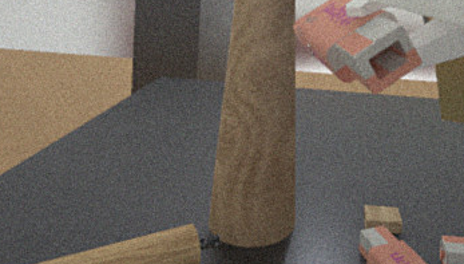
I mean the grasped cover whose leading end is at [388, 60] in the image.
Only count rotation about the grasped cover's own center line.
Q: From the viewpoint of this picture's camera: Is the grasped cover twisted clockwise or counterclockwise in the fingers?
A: Counterclockwise
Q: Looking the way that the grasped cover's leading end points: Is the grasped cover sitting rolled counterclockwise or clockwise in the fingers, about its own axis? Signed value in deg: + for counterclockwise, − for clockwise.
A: -21
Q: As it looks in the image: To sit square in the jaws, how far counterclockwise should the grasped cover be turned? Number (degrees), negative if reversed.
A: -21
